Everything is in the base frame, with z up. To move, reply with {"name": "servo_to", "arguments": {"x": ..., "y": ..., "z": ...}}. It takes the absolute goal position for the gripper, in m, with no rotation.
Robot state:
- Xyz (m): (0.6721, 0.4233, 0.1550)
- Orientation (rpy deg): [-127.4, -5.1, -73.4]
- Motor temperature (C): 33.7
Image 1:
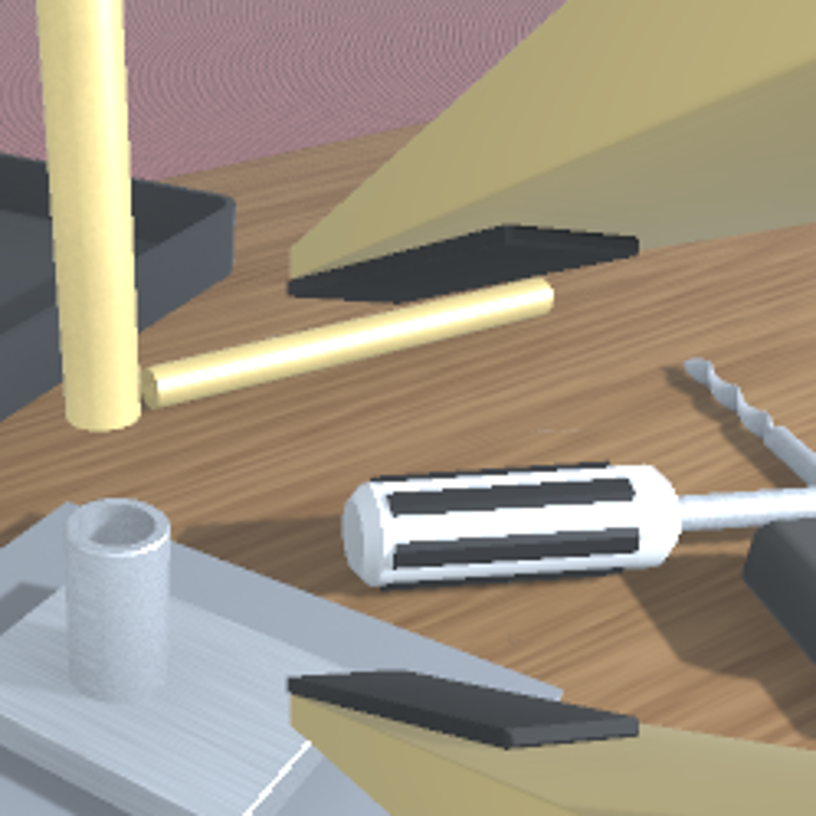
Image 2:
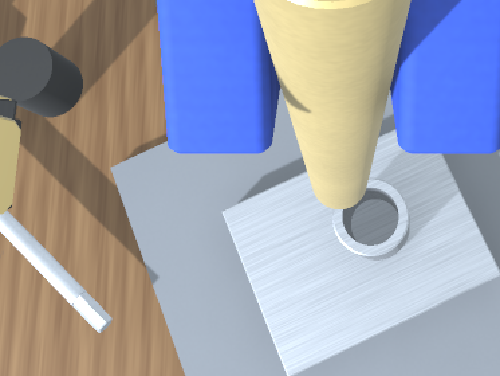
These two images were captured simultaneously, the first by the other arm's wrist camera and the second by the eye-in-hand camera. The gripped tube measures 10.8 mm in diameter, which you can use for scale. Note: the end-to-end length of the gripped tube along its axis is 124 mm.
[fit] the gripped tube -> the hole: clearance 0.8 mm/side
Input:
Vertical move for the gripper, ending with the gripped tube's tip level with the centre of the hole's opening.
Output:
{"name": "servo_to", "arguments": {"x": 0.6721, "y": 0.4233, "z": 0.1316}}
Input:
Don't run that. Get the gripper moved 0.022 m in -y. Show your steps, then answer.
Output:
Now at (0.6721, 0.4233, 0.1550)
Move by (0.0000, -0.0220, 0.0000)
x: 0.6721 + 0.0000 = 0.6721
y: 0.4233 - 0.0220 = 0.4013
z: 0.1550 + 0.0000 = 0.1550
So: {"name": "servo_to", "arguments": {"x": 0.6721, "y": 0.4013, "z": 0.1550}}
